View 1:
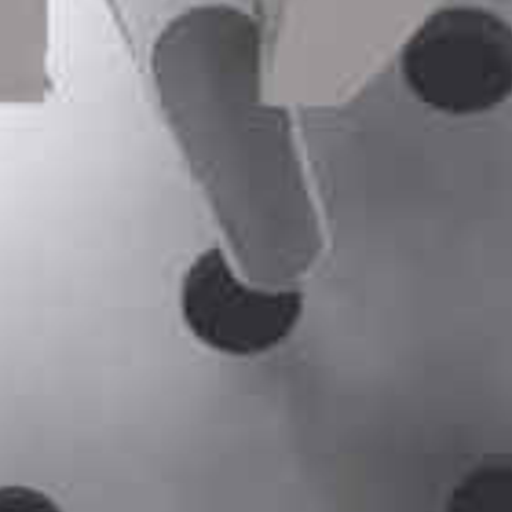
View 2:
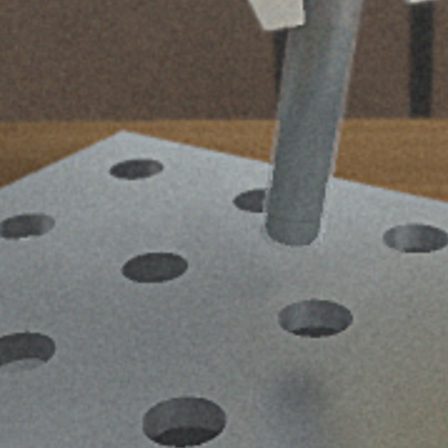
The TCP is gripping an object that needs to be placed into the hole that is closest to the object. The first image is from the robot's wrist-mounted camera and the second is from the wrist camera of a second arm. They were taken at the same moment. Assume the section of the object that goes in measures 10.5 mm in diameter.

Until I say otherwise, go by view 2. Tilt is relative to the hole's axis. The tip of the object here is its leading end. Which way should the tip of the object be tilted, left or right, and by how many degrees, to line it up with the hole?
Right, 10 degrees
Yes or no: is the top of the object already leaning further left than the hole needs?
no
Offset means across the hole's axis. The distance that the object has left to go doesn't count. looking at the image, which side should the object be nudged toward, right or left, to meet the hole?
right
